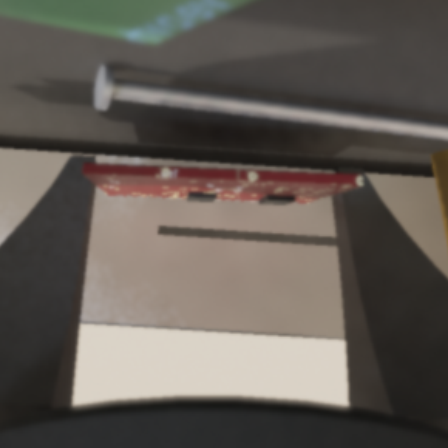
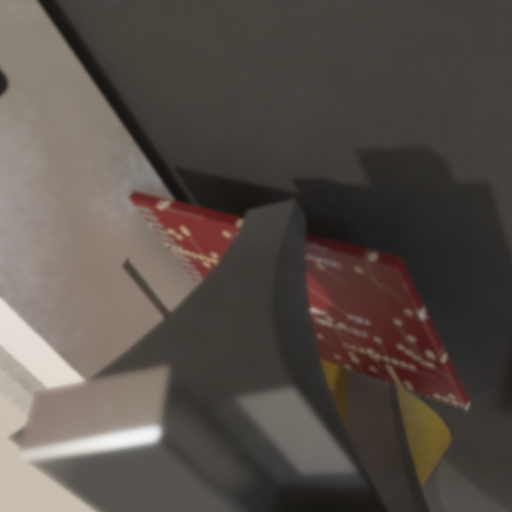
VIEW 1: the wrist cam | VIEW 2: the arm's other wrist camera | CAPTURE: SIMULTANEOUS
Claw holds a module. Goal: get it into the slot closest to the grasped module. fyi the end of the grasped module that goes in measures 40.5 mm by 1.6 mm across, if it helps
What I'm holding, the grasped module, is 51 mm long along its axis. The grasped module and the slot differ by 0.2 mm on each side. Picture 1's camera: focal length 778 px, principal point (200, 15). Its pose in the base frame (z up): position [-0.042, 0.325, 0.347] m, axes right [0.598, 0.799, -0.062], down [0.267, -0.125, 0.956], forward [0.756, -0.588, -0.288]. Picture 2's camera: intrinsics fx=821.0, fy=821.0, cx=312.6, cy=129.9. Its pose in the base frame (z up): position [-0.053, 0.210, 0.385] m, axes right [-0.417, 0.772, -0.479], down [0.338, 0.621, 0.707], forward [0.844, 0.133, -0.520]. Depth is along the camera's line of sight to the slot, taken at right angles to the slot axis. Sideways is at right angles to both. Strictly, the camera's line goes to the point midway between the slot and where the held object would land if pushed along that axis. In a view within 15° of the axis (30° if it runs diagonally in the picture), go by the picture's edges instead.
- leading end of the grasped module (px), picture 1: (206, 196)
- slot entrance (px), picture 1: (256, 236)
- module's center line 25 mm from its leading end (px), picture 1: (213, 187)
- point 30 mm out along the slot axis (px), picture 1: (275, 234)
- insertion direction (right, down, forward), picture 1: [-0.04, 0.29, 0.96]
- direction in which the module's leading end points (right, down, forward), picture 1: [-0.04, 0.29, 0.96]
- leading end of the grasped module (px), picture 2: (185, 264)
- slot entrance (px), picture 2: (177, 326)
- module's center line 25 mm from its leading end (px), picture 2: (295, 298)
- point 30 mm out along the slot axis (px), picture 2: (307, 374)
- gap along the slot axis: 2.9 mm
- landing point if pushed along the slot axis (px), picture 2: (174, 260)
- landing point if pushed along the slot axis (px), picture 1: (205, 197)
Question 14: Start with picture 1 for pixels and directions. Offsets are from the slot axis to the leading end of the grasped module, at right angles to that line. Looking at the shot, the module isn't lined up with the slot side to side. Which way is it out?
Left
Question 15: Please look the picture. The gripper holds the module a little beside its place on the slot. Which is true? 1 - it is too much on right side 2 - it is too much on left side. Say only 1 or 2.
2
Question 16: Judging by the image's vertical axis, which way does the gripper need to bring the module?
Down
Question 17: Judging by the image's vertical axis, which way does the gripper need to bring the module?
Down
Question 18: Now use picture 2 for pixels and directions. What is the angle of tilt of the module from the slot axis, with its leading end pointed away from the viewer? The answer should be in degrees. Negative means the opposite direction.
0.0
